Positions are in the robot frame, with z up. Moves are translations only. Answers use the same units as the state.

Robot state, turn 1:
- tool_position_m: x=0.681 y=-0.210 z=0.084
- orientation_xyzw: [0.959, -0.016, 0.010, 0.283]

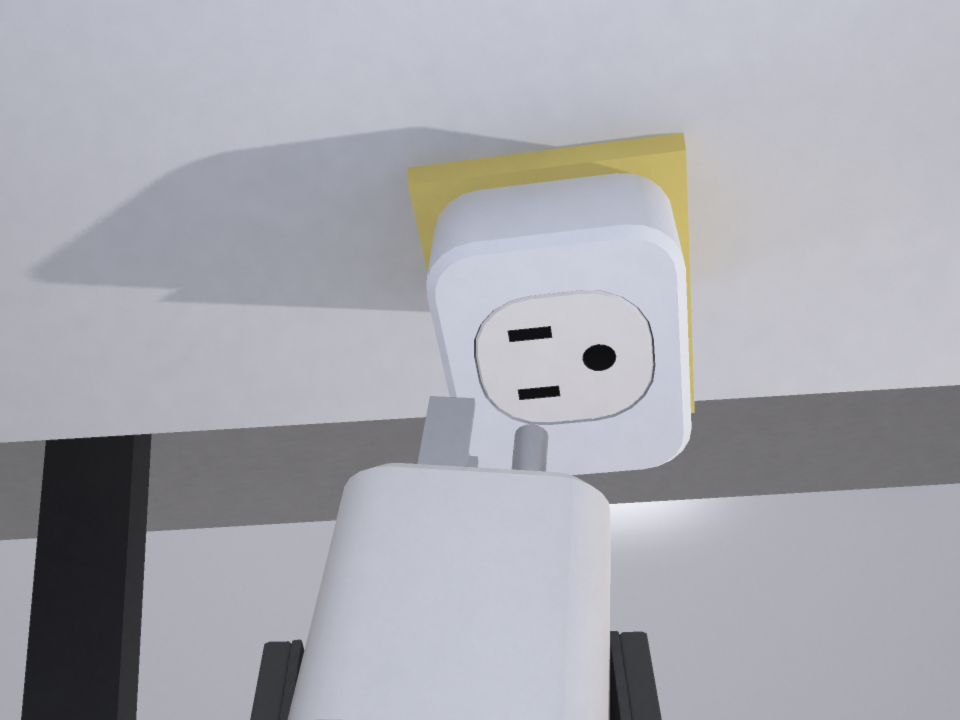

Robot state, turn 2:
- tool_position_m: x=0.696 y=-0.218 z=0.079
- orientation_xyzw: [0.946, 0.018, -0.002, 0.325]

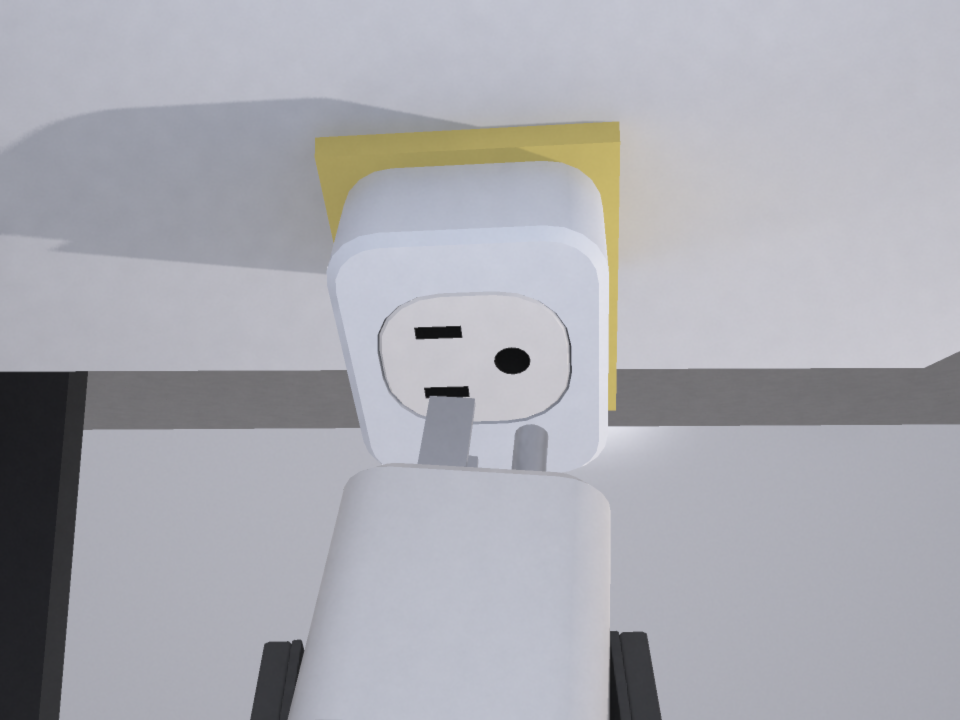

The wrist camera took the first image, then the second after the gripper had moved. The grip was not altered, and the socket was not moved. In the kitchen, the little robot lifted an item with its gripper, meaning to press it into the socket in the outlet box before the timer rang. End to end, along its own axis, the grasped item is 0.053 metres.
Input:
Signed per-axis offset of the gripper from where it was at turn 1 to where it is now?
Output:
x=0.015 y=-0.008 z=-0.005

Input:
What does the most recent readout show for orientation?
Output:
[0.946, 0.018, -0.002, 0.325]

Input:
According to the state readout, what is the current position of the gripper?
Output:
x=0.696 y=-0.218 z=0.079
